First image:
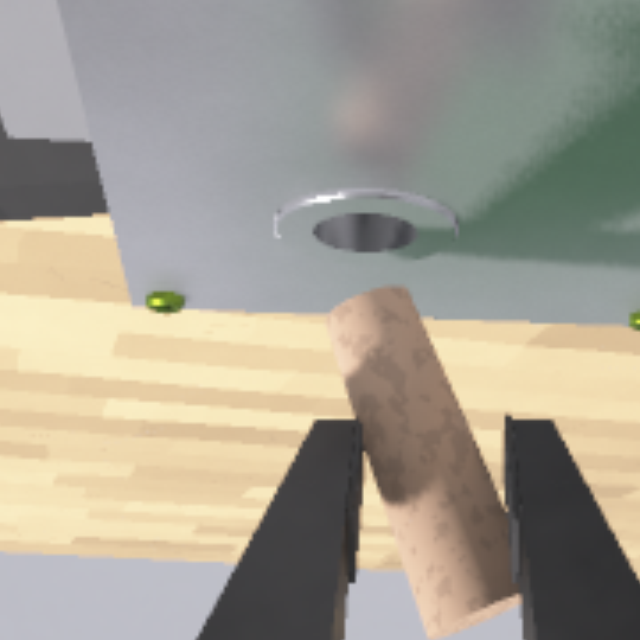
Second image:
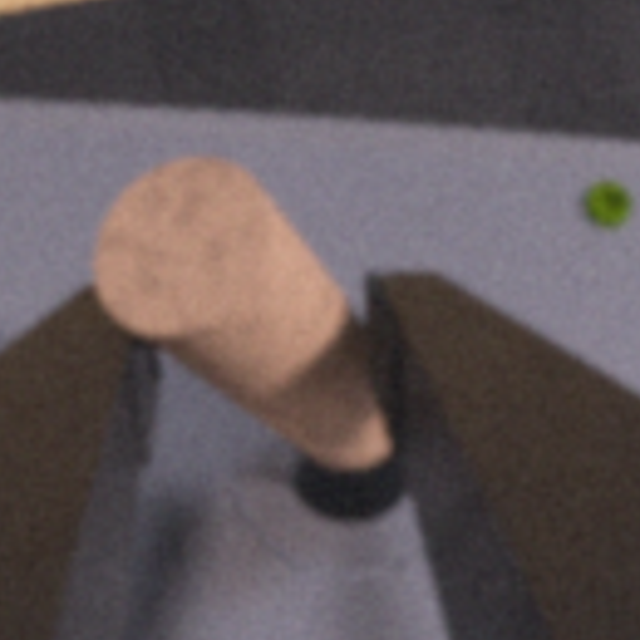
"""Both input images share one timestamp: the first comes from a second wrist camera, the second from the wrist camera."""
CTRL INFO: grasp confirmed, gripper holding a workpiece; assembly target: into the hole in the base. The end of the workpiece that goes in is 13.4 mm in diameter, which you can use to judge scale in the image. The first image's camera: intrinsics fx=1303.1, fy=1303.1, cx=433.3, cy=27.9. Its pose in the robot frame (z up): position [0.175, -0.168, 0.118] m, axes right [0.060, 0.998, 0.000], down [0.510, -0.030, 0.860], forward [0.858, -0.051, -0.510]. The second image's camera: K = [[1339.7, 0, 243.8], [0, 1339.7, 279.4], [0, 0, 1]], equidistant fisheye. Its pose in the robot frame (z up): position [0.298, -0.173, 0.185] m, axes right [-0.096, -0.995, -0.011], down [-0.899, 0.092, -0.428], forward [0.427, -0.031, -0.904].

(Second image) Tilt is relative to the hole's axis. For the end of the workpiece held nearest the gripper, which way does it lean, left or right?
left
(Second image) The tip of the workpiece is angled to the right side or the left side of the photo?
It is angled to the right side.
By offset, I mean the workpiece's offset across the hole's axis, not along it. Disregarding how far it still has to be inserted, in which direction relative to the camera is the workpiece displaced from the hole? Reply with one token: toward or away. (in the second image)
away
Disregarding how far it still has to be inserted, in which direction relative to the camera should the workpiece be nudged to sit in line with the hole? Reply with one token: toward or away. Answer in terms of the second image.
toward
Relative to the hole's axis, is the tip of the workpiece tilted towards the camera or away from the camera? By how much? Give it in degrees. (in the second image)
6° away
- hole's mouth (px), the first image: (366, 233)
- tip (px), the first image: (367, 307)
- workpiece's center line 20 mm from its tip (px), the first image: (421, 450)
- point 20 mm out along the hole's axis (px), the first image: (361, 380)
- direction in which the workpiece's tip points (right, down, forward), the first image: [-0.37, -0.80, 0.48]
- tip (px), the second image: (352, 410)
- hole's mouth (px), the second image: (350, 459)
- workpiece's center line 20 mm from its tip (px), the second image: (280, 340)
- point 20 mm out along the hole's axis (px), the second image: (364, 392)
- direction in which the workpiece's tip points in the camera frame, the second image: [0.38, 0.38, 0.84]
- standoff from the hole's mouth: 9.6 mm
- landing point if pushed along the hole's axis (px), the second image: (346, 441)
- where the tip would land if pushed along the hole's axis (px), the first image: (368, 238)
